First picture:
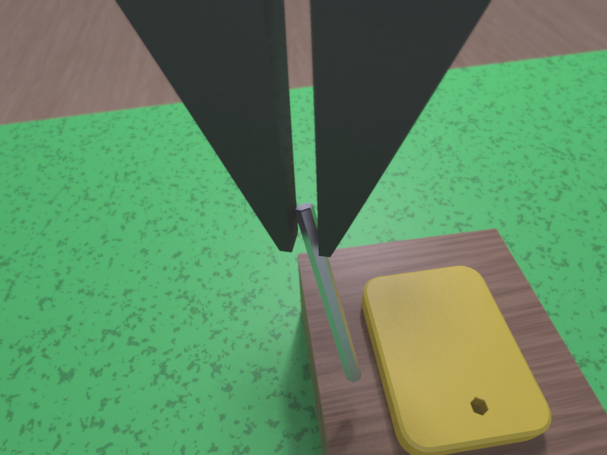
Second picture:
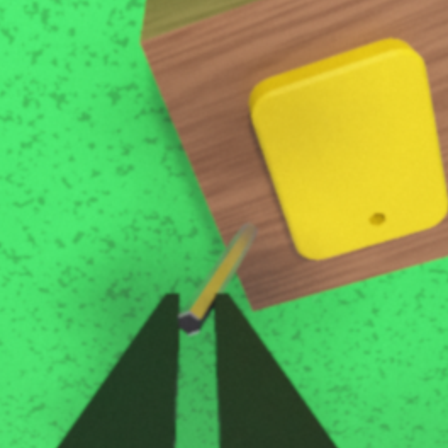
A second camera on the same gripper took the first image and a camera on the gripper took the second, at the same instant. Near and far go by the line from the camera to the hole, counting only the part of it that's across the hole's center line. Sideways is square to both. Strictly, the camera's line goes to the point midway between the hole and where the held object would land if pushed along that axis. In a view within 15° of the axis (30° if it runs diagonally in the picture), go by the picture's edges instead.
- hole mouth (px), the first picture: [479, 406]
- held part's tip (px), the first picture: [354, 376]
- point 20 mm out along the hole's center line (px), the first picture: [504, 383]
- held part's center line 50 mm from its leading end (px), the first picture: [311, 234]
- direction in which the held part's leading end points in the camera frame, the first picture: [0.26, 0.87, 0.43]
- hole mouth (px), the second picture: [377, 219]
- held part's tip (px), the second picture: [249, 230]
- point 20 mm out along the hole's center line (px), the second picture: [402, 267]
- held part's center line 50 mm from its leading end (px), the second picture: [200, 306]
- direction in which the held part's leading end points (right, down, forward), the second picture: [0.28, -0.13, 0.95]
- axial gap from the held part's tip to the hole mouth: 3.6 mm
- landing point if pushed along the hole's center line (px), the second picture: [248, 222]
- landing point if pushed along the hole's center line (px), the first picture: [353, 381]
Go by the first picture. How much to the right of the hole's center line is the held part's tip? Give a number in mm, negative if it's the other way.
-33.0
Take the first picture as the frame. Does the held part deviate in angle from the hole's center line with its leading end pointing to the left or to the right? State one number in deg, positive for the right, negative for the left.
26
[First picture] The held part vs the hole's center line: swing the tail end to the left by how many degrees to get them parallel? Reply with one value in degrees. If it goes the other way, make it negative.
-26
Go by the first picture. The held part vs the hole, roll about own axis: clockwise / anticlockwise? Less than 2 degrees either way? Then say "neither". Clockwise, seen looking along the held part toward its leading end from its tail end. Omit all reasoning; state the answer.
clockwise
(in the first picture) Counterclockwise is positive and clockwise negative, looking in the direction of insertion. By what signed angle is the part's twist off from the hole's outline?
-20°
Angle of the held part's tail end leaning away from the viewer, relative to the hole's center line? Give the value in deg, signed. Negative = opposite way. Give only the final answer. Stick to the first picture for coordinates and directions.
10
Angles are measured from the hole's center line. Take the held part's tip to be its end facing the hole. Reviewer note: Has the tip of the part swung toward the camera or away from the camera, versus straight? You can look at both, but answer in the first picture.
The tip has swung 10° toward the camera.
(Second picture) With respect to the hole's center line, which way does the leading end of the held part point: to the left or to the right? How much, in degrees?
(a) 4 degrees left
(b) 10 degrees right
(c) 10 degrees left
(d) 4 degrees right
b
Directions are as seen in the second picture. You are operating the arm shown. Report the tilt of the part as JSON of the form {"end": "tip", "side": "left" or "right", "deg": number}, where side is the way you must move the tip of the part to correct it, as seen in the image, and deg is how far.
{"end": "tip", "side": "left", "deg": 10}
